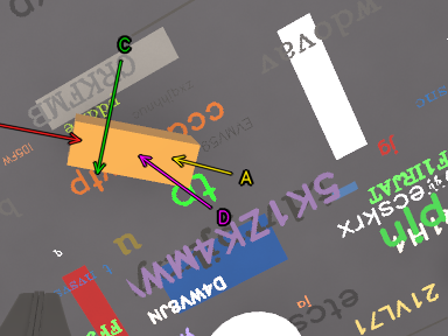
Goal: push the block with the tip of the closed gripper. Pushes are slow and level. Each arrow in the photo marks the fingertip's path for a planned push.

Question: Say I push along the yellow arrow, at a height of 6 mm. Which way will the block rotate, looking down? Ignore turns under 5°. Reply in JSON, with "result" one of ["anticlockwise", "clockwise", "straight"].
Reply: {"result": "straight"}
